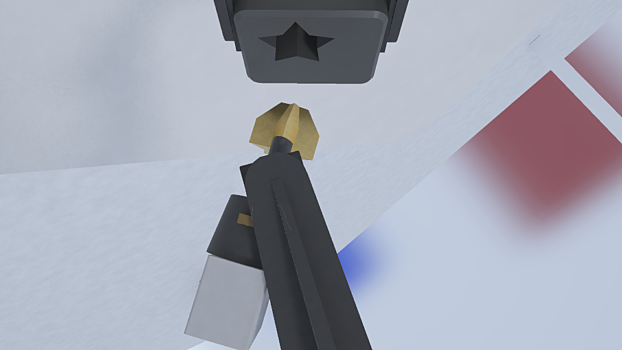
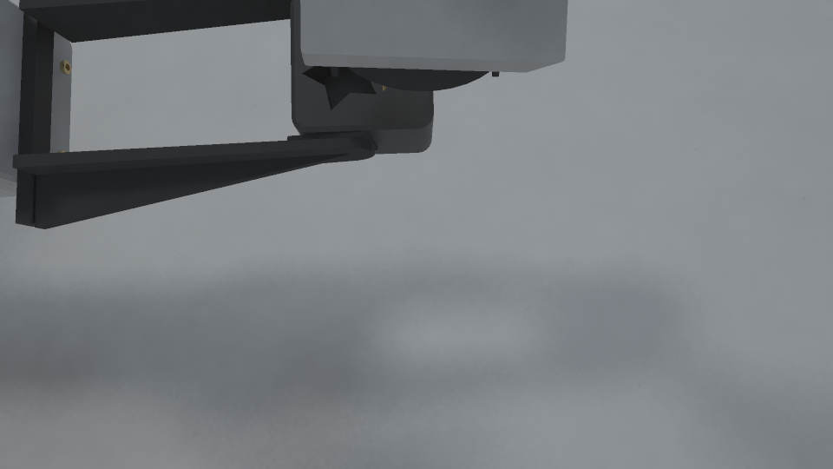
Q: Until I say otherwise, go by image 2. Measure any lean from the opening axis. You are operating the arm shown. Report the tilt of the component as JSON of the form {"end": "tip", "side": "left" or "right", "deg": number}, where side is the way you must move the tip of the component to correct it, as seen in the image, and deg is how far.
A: {"end": "tip", "side": "right", "deg": 5.0}
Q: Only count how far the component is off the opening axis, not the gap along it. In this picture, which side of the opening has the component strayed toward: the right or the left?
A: It has strayed toward the right.
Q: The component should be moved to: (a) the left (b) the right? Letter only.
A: a
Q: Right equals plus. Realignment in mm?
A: -15 mm
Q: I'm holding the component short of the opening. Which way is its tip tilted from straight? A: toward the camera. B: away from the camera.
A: B
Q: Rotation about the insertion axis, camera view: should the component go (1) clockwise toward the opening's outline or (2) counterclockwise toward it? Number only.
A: 2
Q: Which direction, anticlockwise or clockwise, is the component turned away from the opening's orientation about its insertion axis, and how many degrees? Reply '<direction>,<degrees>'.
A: clockwise,1.9
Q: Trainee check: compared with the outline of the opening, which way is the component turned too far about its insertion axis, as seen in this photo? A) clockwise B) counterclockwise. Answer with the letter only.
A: A
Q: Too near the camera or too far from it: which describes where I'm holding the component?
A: Too near the camera.
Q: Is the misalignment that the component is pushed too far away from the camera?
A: No
